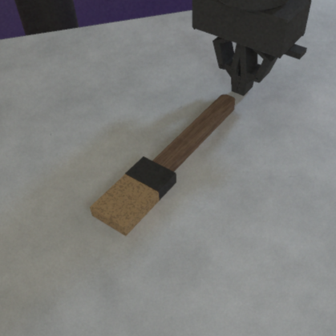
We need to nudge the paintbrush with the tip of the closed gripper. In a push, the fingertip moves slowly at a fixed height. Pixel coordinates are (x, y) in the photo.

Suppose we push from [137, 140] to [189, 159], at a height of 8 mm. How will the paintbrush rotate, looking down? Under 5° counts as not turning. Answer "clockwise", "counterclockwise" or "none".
clockwise
